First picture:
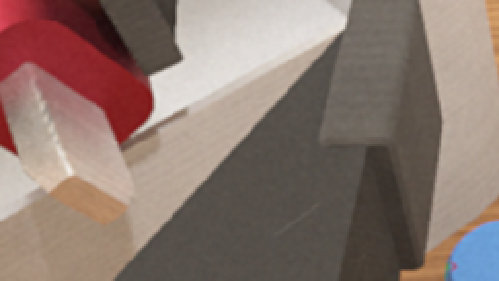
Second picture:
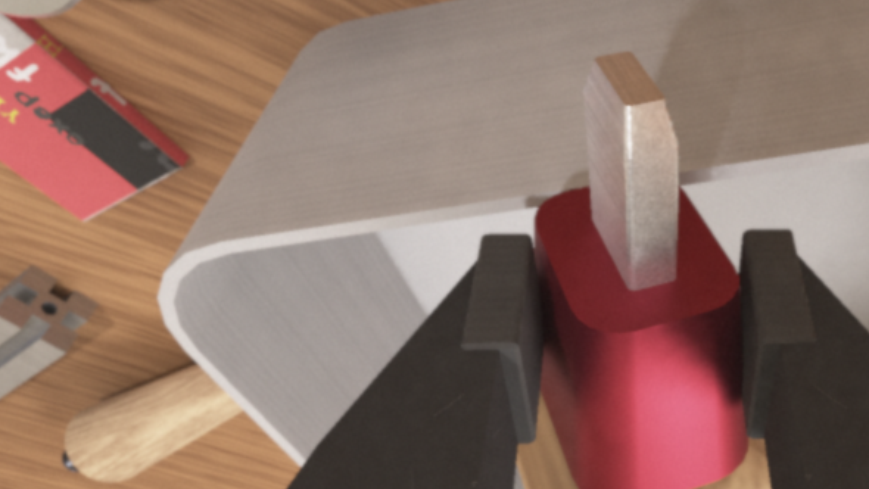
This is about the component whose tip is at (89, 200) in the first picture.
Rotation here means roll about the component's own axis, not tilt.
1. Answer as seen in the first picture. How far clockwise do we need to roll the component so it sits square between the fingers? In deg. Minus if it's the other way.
+19
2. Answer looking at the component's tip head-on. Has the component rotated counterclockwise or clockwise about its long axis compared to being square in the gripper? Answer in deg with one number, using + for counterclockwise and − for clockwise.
+19
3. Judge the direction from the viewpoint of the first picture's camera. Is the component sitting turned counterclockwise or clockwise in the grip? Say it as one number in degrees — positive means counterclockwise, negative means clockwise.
+19
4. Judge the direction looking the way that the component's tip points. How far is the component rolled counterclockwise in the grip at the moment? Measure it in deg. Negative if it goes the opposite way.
-19
